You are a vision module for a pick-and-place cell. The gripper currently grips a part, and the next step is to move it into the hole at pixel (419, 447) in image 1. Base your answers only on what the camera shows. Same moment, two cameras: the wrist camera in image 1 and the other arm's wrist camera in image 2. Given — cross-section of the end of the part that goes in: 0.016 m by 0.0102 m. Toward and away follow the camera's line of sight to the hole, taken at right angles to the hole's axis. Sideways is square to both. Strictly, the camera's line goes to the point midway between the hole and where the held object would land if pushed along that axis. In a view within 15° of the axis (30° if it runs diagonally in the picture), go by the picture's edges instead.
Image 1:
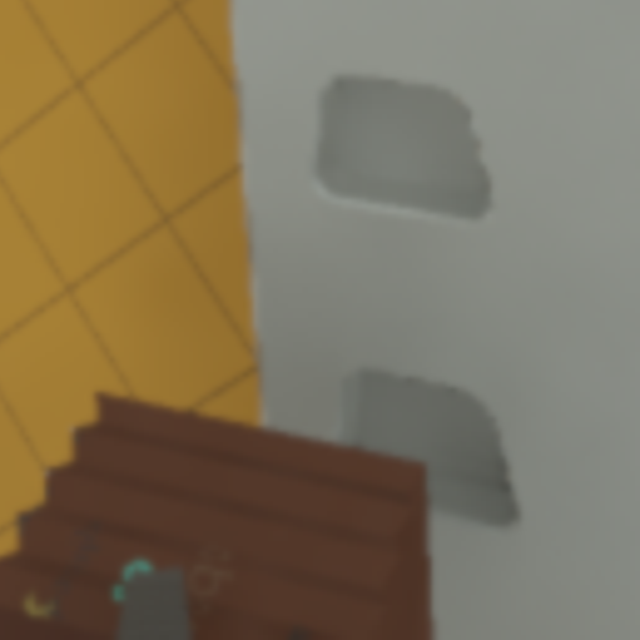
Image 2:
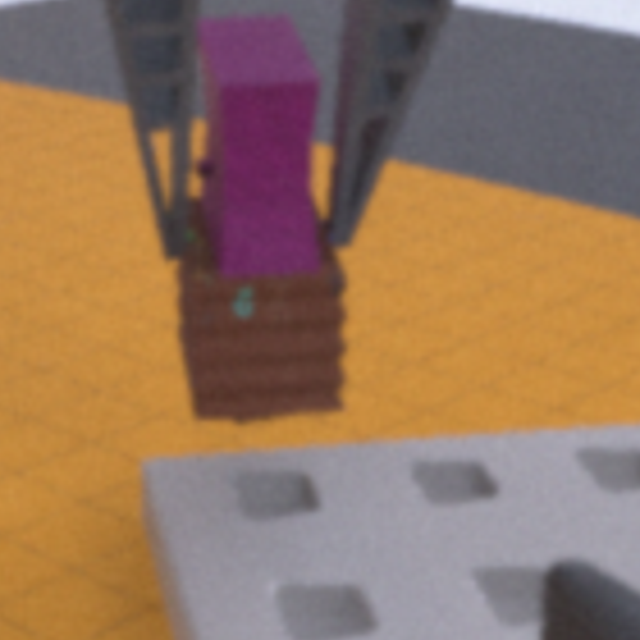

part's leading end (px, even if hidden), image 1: (276, 508)
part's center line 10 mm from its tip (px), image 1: (243, 590)
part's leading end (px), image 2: (258, 399)
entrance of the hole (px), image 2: (275, 492)
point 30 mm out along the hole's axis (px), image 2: (274, 310)
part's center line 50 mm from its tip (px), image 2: (255, 100)
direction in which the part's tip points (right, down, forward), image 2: [0.02, 0.82, 0.58]
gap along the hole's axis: 12 mm
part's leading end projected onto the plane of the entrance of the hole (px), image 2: (258, 466)
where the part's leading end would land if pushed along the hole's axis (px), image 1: (322, 430)

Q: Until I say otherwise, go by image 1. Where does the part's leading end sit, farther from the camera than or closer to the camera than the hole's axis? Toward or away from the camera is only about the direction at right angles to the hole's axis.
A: farther

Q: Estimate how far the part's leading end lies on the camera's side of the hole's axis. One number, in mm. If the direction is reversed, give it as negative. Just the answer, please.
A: -6

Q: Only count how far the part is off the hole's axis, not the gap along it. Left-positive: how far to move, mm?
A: -8 mm

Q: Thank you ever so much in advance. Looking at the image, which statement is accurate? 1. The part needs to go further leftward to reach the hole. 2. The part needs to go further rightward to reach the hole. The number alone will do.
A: 2

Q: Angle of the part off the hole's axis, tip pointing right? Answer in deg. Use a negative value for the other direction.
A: -7

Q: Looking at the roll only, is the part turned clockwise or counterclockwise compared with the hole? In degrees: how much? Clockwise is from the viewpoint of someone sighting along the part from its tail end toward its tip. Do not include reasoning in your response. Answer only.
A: clockwise, 3°
